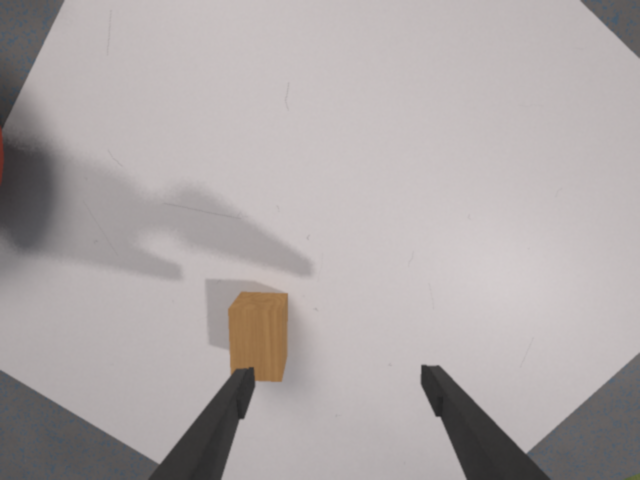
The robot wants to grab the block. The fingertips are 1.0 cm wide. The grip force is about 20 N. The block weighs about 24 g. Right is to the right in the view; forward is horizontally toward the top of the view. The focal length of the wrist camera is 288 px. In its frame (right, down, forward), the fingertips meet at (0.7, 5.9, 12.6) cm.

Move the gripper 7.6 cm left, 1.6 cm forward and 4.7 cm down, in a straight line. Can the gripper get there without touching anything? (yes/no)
yes

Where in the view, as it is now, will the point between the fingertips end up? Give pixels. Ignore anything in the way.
(205, 295)

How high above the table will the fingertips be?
2.3 cm

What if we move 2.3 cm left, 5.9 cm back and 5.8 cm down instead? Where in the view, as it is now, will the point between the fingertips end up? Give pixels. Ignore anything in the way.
(298, 394)

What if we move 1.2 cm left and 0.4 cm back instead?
(310, 382)
